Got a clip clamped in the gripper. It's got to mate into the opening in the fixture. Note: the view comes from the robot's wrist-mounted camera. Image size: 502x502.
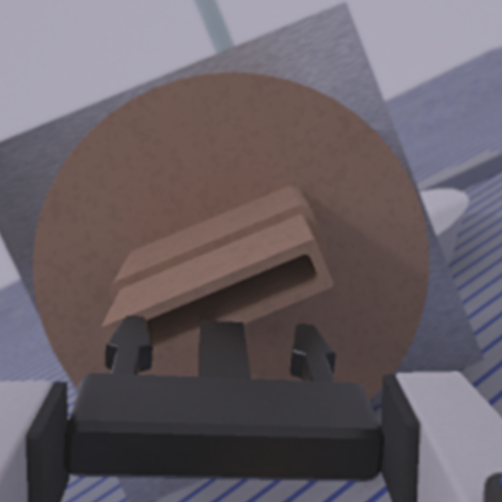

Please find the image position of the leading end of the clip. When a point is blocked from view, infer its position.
(220, 332)
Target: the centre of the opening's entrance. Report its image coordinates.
(217, 306)
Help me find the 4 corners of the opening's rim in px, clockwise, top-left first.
(113, 333), (308, 252), (320, 280), (126, 361)
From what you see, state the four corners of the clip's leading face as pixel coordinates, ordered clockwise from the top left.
(124, 315), (316, 324), (313, 350), (122, 341)
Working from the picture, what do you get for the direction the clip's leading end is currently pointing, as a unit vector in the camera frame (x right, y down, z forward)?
[-0.14, -0.22, 0.97]
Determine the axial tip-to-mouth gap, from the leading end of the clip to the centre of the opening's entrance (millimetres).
5.9
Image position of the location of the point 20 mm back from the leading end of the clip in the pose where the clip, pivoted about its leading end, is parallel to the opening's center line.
(218, 374)
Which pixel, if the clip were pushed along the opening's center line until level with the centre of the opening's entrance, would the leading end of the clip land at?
(221, 322)
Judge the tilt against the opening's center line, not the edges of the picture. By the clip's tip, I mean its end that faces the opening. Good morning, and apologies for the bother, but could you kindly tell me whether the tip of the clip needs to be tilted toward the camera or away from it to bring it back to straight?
Away
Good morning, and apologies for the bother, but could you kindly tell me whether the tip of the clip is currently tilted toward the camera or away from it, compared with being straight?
Toward
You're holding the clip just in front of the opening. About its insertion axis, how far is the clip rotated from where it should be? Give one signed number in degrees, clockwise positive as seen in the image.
+28°
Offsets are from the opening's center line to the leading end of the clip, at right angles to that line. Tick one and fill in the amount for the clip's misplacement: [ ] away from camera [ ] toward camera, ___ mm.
Away from camera, 3.0 mm
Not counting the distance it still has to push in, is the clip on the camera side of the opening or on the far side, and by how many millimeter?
On the far side, 3.0 mm.
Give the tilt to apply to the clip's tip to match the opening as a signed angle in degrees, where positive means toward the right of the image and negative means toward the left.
+3°
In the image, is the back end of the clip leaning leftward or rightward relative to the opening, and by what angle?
Rightward, 3°
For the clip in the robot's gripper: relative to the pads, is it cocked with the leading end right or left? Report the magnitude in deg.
2 degrees left
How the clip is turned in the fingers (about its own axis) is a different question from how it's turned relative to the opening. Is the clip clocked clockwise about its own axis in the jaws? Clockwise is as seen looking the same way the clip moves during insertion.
yes
